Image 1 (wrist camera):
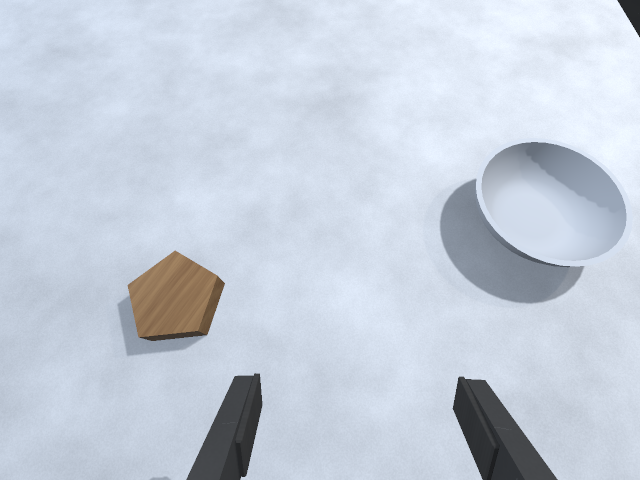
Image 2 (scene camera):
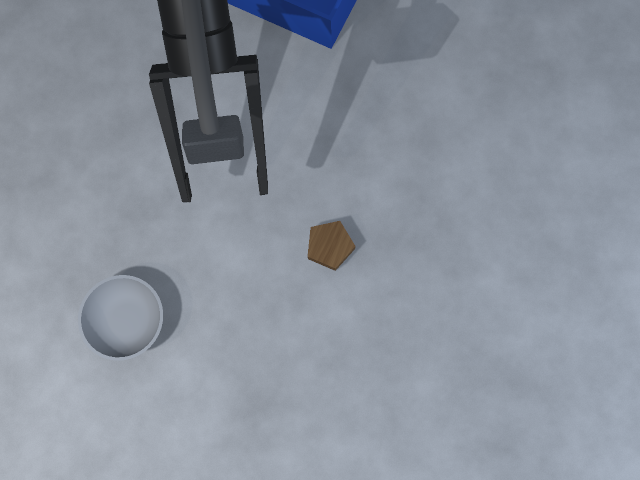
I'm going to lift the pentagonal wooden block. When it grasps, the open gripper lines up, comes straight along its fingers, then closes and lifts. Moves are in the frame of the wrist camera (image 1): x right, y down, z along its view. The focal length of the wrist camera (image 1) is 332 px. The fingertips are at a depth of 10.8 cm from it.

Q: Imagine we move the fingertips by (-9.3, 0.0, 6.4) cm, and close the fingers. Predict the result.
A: It's held firmly, and lifts cleanly.
